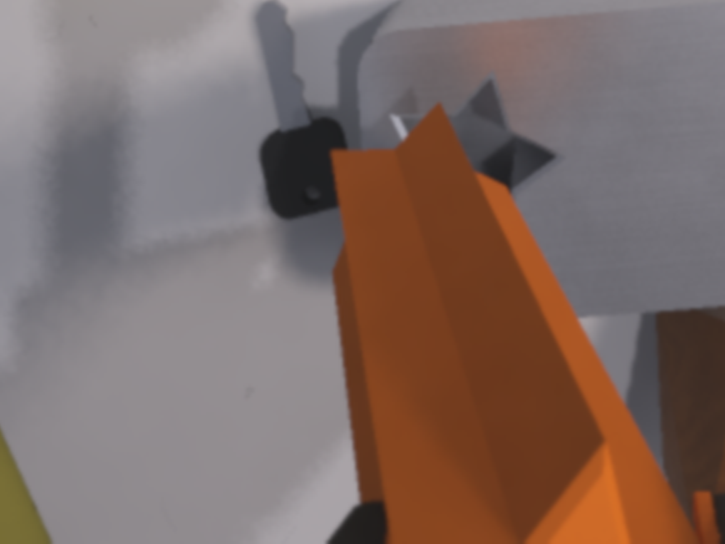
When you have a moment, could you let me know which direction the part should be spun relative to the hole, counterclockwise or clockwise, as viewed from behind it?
Counterclockwise
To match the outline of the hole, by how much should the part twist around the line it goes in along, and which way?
Anticlockwise, 3.3°.
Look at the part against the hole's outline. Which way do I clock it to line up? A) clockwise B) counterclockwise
B
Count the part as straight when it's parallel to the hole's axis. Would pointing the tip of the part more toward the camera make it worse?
No
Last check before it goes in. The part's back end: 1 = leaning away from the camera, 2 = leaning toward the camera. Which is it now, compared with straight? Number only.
2
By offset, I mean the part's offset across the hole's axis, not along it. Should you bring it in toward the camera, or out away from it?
Out away from it
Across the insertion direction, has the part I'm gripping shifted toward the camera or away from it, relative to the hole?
It has shifted toward the camera.
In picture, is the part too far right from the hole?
No
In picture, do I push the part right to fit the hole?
Yes
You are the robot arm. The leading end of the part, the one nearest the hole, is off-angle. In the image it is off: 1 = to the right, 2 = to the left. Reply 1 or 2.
2
